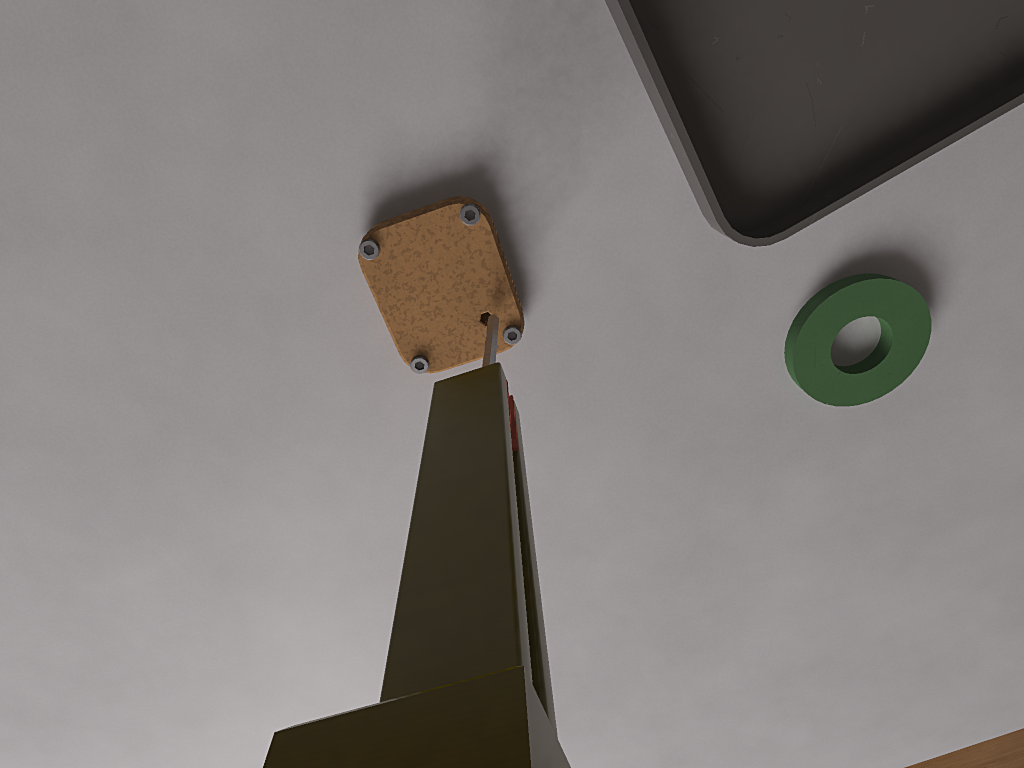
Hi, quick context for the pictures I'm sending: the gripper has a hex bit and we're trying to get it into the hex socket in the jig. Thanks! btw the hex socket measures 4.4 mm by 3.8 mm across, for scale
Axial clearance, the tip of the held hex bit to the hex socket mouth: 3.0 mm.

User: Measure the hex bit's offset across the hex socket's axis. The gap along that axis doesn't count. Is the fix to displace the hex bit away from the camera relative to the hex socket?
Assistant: Yes
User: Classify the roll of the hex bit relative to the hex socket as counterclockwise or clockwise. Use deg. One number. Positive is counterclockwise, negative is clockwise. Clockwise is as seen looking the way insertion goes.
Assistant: 0
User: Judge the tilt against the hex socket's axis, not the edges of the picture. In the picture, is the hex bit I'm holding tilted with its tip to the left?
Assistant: No
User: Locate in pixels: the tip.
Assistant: x=493, y=319
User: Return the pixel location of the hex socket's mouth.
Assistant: x=486, y=318
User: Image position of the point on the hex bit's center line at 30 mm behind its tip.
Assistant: x=489, y=358
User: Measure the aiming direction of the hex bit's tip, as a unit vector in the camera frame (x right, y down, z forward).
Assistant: [0.01, -0.45, 0.89]
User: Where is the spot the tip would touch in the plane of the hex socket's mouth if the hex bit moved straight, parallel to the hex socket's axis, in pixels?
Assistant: x=493, y=316
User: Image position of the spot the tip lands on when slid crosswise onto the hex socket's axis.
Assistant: x=486, y=321
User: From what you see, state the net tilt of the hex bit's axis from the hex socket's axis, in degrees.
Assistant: 3 degrees
